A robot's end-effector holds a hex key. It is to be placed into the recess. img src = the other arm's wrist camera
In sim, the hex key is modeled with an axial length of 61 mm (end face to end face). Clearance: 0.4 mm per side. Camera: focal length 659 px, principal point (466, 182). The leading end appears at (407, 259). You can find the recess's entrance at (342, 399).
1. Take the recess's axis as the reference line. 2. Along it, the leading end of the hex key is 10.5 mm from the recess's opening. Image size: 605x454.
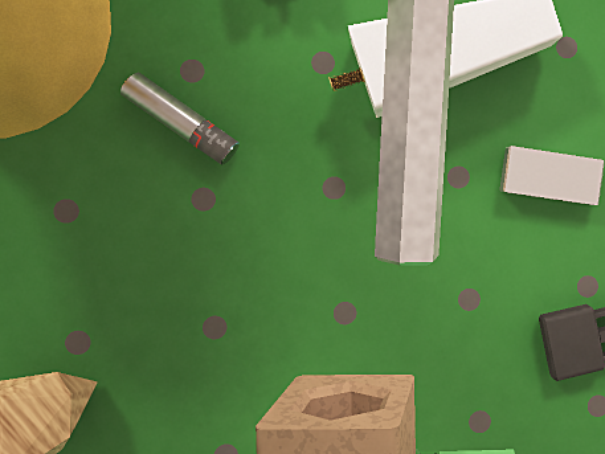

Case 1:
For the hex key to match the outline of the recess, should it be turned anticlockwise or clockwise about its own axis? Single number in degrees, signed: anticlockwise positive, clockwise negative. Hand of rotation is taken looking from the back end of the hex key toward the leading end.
+6
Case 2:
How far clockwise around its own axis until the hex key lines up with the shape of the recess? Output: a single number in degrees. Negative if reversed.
-6
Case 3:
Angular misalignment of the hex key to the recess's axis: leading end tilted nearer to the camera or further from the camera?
further
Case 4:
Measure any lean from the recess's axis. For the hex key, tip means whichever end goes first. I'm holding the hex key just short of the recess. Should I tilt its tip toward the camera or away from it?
Toward the camera.
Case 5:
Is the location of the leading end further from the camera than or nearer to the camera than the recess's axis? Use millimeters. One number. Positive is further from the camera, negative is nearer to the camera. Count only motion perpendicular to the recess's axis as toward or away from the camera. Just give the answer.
+7.9
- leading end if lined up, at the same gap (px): (339, 277)
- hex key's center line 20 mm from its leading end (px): (418, 53)
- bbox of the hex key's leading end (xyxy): [375, 253, 437, 266]
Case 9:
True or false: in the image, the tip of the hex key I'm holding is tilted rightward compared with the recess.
False
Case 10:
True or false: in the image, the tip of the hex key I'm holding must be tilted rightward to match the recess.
True
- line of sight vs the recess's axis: 70 degrees
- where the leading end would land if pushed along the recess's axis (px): (409, 365)
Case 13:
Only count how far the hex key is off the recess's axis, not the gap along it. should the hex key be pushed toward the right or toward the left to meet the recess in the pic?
toward the left
